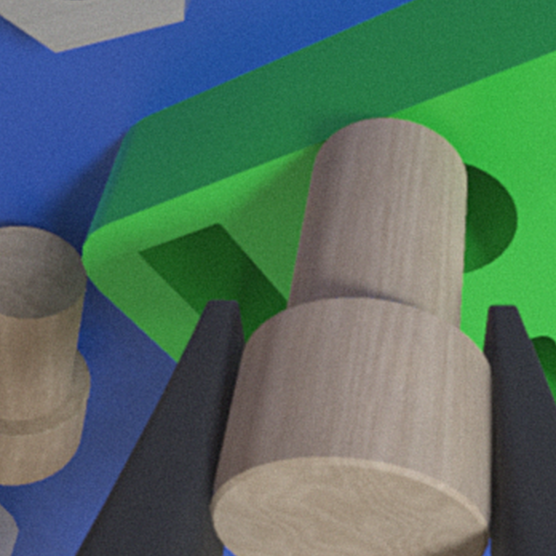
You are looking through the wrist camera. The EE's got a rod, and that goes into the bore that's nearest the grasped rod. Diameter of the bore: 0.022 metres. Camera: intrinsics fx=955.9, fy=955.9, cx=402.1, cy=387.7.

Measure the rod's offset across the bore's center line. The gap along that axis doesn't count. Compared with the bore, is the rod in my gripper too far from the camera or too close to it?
It's too close to the camera.
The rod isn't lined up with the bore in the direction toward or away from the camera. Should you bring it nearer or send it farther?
Farther
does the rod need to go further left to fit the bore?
no
